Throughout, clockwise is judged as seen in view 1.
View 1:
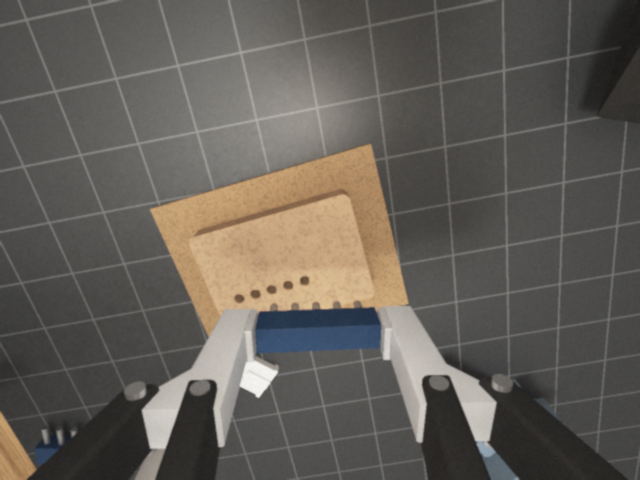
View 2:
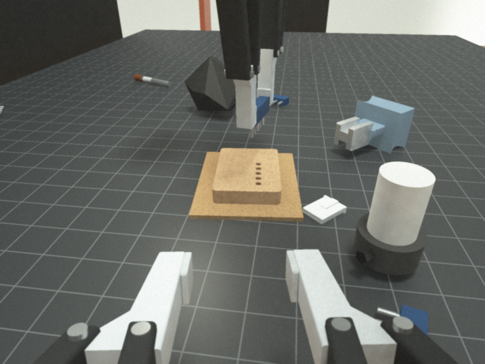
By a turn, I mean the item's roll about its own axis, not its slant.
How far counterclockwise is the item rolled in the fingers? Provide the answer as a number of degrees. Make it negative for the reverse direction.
0
